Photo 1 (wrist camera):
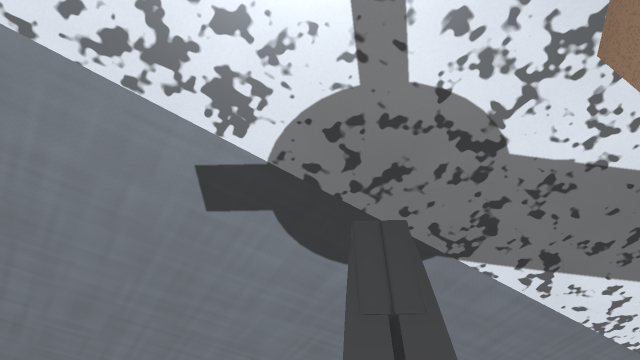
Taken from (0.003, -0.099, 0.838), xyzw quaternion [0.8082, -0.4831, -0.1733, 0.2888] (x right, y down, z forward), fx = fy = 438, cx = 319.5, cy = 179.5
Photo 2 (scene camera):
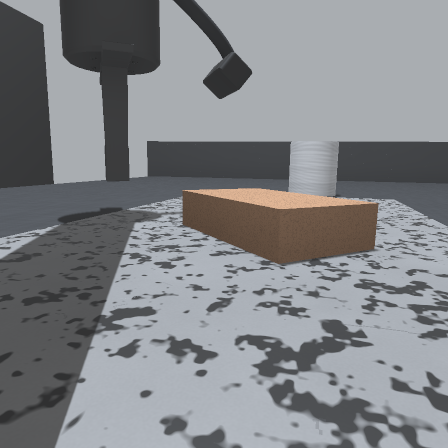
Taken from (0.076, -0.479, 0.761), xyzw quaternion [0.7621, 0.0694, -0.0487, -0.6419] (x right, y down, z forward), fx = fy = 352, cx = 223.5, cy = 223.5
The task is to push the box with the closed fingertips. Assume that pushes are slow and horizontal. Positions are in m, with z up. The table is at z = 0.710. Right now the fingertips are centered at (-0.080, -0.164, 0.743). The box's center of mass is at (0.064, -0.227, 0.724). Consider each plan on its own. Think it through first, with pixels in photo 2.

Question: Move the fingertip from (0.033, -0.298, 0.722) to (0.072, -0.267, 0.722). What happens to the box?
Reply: Center of mass: (264, 215)
Path: (199, 236) to (275, 229)
Looking along the push, its line passes 0.036 m right of the center of mass.
Pushing on the right turns it counterclockwise.
Answer: It slides, and turns counterclockwise by about 20° (seen from above).

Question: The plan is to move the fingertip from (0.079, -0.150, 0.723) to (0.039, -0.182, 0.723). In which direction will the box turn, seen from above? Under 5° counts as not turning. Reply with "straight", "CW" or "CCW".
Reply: Center of mass: (264, 215)
Path: (286, 205) to (239, 208)
Looking along the push, its line passes 0.051 m right of the center of mass.
Pushing on the right turns it counterclockwise.
Answer: CCW
